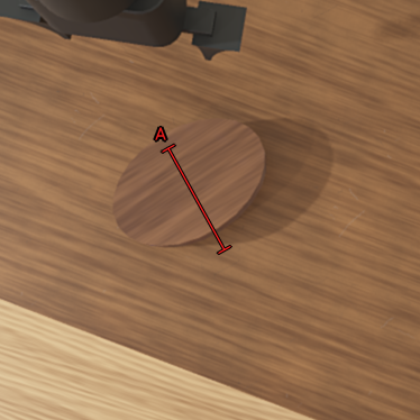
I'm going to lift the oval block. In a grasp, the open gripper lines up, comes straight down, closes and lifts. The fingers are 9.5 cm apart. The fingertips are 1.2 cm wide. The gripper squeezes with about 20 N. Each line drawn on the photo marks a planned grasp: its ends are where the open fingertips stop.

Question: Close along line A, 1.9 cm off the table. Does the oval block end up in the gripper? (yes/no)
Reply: no
